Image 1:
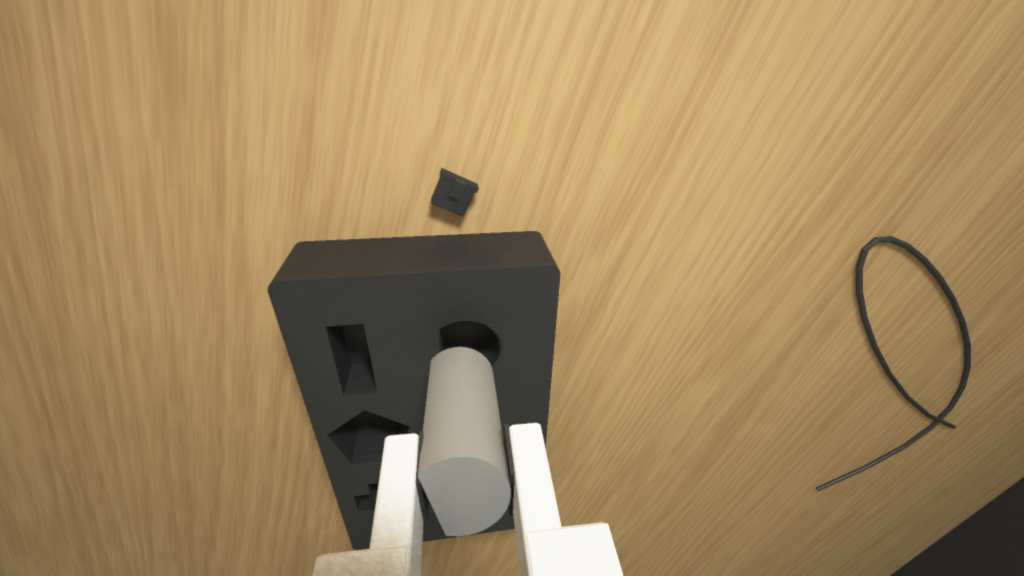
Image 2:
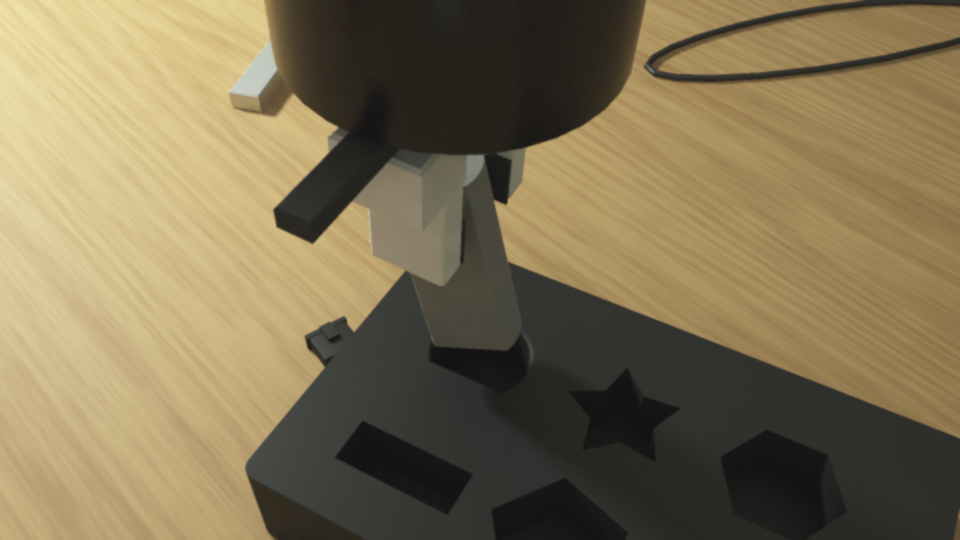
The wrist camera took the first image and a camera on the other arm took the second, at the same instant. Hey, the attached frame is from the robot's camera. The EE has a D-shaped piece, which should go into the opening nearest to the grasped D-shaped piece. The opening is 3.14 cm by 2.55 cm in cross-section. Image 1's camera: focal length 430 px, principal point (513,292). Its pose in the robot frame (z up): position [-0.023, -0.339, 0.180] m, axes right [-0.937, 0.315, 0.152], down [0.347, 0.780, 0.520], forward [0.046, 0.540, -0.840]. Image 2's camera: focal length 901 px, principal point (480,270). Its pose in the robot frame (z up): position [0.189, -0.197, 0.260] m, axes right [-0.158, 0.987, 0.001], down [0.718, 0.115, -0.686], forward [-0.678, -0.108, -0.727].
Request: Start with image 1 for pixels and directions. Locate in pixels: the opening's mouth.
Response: (464,352)

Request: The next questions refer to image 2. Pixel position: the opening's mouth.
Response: (481,353)

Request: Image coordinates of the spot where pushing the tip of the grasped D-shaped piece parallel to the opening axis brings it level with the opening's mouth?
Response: (476,360)

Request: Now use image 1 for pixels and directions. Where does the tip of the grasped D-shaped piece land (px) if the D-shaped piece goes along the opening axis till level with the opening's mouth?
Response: (457,353)

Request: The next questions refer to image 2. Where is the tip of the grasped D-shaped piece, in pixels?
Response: (476,329)

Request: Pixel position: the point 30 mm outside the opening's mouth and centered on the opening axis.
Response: (481,290)

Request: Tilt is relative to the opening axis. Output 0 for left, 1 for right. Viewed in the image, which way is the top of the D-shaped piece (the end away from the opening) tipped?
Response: 0

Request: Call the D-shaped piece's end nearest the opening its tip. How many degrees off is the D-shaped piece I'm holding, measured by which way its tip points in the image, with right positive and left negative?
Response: 11°

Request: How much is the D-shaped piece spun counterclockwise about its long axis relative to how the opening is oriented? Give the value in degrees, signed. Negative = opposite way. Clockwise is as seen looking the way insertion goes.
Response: 15

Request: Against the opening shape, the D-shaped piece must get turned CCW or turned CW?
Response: CW

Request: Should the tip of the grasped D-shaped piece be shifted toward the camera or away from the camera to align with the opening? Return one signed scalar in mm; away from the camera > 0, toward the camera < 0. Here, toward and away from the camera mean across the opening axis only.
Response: 2.7

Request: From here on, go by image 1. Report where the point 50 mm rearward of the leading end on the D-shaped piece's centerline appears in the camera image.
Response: (459,467)

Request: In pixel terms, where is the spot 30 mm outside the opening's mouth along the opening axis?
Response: (468,403)

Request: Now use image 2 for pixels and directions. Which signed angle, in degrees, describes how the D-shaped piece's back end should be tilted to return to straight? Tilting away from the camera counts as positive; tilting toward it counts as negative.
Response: -4°

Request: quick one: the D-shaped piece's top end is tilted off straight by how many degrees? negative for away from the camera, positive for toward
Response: -4°

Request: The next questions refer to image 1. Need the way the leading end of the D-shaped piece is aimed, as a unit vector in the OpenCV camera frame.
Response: [-0.12, -0.34, 0.93]

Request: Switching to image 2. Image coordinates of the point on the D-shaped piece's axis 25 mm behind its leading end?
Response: (460,269)

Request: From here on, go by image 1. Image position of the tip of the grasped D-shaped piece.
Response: (459,377)

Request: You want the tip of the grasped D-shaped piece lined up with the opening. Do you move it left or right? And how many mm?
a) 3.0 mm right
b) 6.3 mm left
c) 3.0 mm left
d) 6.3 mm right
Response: a

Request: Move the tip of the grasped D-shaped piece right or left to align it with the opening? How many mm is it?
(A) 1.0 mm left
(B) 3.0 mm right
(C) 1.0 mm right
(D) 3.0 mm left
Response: B
